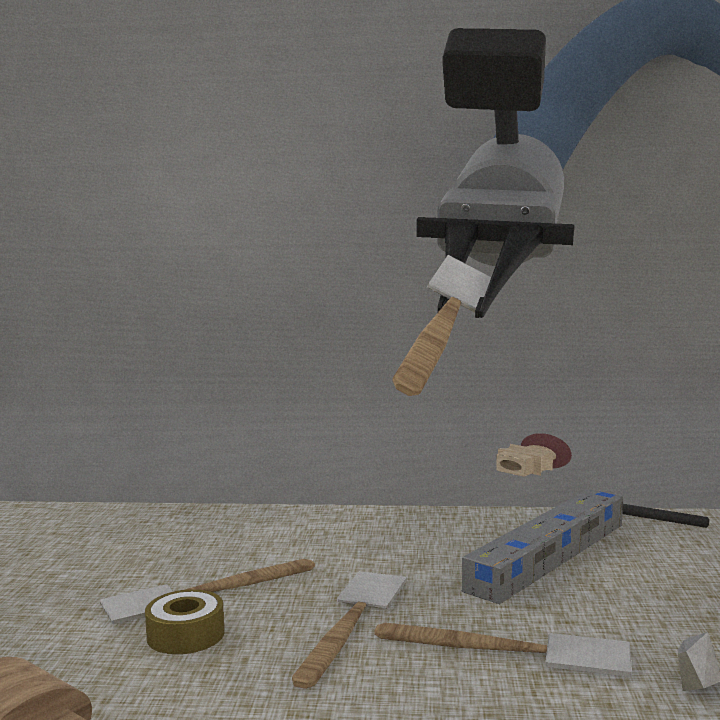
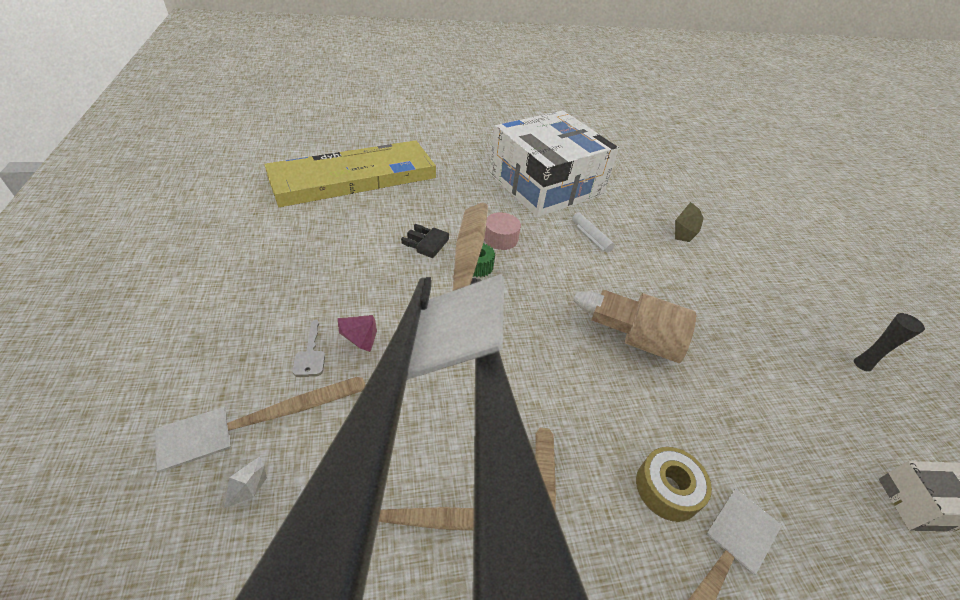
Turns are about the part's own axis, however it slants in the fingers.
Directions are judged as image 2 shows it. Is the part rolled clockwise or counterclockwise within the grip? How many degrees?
Counterclockwise, 24°
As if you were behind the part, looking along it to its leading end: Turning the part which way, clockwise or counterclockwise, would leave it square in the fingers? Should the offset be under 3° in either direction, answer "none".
Clockwise
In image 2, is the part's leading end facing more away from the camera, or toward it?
Away
